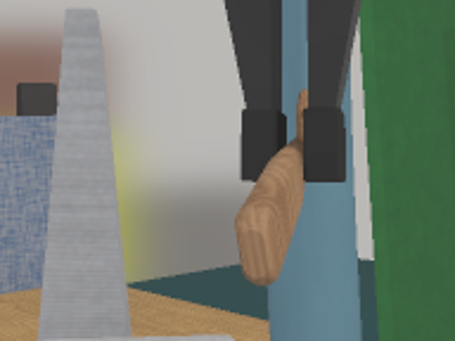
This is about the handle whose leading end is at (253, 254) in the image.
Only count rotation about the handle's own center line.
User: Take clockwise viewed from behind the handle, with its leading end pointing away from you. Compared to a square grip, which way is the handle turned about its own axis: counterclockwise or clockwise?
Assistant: Clockwise

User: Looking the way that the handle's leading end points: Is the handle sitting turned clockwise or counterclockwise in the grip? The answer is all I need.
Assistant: Clockwise

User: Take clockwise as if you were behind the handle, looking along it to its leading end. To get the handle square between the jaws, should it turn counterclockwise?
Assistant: Yes
